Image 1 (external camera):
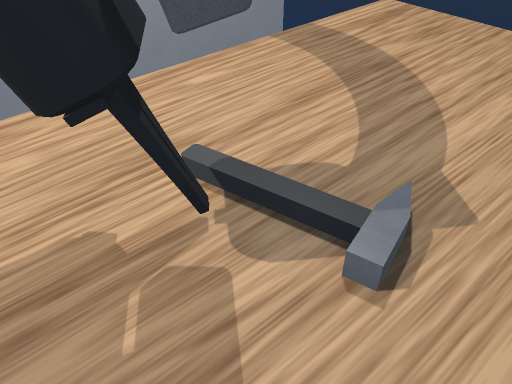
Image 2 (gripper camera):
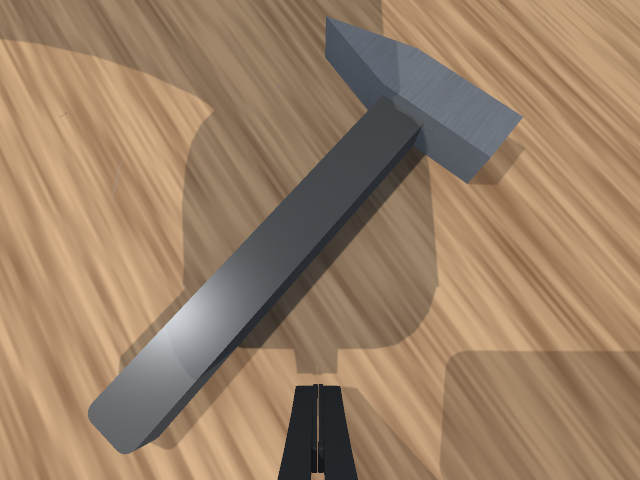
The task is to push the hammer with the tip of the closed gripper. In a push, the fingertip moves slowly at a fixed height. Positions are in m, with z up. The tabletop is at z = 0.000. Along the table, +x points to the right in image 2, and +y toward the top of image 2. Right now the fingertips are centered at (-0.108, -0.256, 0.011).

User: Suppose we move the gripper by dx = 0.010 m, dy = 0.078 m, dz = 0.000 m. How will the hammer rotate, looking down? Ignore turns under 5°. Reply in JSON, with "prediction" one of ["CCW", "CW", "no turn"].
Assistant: {"prediction": "CW"}
